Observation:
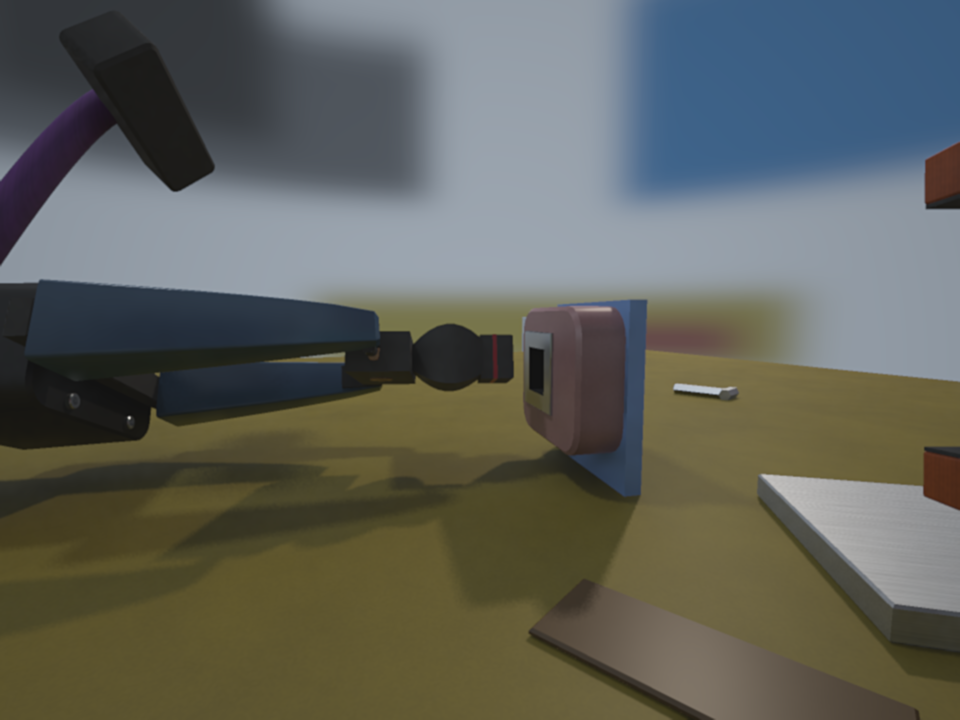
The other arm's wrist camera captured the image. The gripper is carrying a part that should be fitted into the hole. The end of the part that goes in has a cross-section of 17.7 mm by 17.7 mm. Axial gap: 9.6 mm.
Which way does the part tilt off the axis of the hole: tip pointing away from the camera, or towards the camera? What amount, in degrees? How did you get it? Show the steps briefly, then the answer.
If it were straight, the part would be seen about 74° from end-on
It's seen about 81° from end-on
Its back end leans 81 - 74 = 7° away from the camera, so its tip points towards the camera
Final answer: 7 degrees towards

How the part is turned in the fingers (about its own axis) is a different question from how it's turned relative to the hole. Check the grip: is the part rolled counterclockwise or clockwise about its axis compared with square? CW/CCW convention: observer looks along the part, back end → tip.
Clockwise

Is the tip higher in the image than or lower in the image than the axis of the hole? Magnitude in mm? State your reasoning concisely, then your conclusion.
Tip at x=510, y=359, hole at x=536, y=370
Gap along the axis ≈ 9.6 mm
Pushed straight in, it lands at x=532, y=359
Its miss has a component of 11.1 px up in the image
Scale that way ≈ 2.4 px/mm
Offset = 11.1 / 2.4 = 4.6 mm
Final answer: 4.6 mm higher

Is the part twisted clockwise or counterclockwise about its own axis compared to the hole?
Counterclockwise

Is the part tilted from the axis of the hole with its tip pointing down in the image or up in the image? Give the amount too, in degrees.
1 degree down

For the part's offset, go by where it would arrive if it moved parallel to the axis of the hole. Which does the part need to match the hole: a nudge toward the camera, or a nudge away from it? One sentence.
It needs a nudge toward the camera.

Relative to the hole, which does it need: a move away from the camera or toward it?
toward
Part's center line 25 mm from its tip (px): x=450, y=360
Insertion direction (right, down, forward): [0.98, -0.02, 0.21]
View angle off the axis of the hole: 71 degrees
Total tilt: 7 degrees
